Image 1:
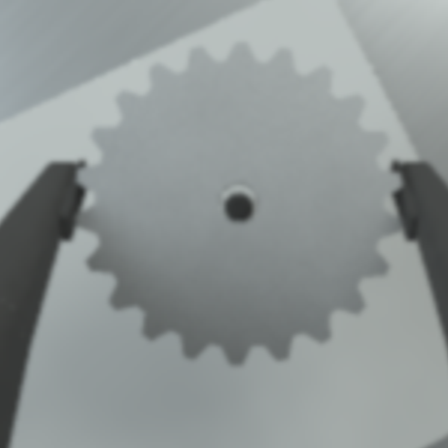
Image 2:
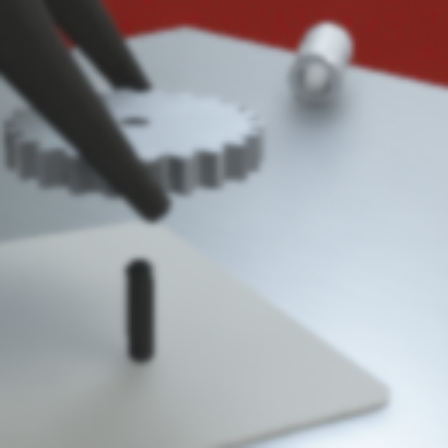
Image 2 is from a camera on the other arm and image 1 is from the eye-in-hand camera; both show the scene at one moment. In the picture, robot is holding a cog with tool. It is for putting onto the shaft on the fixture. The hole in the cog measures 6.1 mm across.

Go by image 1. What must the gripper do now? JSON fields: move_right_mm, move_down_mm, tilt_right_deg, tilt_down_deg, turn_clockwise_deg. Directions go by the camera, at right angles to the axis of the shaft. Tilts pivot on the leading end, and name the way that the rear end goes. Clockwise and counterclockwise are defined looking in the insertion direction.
{"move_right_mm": 0.0, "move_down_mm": -0.1, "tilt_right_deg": 0, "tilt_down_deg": 0, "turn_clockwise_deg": 0}
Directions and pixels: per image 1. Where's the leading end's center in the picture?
(238, 204)
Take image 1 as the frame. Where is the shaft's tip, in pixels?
(238, 207)
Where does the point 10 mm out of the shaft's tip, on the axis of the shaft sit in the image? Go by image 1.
(238, 205)
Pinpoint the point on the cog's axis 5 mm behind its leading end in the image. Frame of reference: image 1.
(238, 203)
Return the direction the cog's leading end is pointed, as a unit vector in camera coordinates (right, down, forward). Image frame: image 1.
[0.00, 0.24, 0.97]
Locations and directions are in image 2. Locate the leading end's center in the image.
(136, 158)
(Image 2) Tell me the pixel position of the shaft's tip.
(139, 260)
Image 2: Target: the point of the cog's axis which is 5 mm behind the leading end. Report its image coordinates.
(135, 134)
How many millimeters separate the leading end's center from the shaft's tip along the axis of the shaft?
21.5 mm
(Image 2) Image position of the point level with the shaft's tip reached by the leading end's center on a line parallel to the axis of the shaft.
(138, 260)
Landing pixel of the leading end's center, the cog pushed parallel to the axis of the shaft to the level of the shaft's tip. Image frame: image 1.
(238, 207)
